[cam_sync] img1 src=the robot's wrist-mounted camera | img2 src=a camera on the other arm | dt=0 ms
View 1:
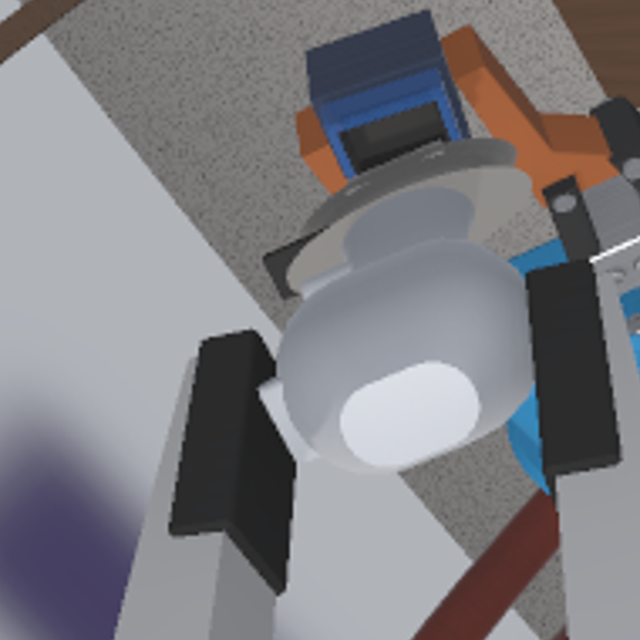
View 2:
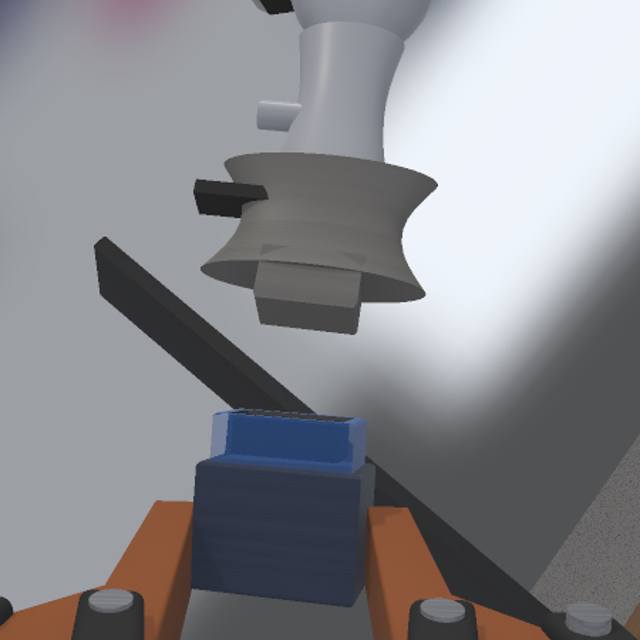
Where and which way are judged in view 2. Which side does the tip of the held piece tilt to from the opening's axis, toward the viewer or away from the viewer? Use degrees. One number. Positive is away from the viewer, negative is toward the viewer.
-23

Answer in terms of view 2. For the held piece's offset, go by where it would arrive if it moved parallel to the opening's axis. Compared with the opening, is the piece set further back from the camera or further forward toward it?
Further back

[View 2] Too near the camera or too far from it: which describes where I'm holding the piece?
Too far from it.

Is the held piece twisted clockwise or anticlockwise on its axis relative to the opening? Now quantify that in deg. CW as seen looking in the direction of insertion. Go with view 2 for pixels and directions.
anticlockwise, 5°

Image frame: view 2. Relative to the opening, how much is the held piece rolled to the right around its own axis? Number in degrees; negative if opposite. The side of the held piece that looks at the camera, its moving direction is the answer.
5

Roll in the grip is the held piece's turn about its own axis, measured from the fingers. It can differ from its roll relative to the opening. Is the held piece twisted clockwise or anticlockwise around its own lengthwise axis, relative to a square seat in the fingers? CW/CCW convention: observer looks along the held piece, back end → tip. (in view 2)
anticlockwise

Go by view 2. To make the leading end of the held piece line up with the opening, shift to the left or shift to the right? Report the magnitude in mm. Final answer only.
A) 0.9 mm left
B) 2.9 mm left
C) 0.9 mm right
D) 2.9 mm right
A
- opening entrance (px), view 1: (397, 143)
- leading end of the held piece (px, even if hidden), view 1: (407, 186)
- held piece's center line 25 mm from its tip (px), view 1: (408, 232)
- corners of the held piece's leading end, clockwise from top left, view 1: (351, 178), (439, 140), (463, 194), (376, 232)
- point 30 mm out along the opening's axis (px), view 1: (421, 264)
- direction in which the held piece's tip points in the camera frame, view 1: [-0.03, -0.34, 0.94]
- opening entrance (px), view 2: (292, 415)
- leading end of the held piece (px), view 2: (305, 316)
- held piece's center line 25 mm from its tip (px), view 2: (329, 174)
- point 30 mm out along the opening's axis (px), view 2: (306, 208)
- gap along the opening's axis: 14.4 mm
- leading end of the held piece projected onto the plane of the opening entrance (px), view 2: (299, 415)
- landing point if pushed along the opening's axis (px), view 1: (397, 133)
